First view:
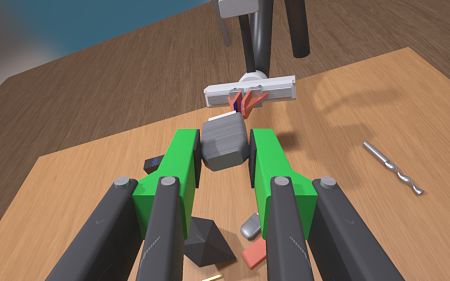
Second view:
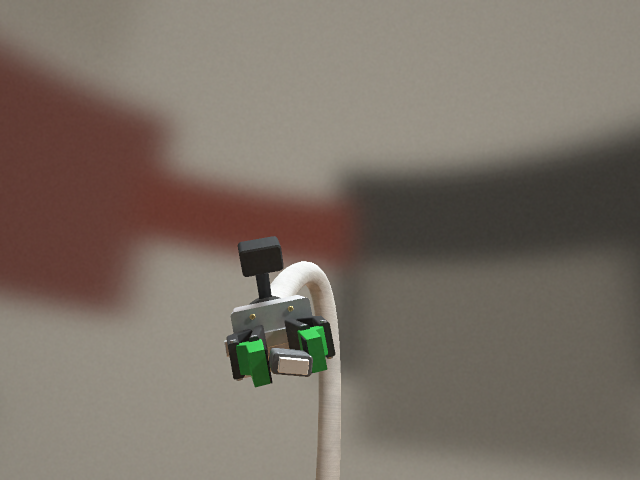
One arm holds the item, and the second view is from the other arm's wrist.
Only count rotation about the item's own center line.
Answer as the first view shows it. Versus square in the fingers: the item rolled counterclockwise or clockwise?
Counterclockwise
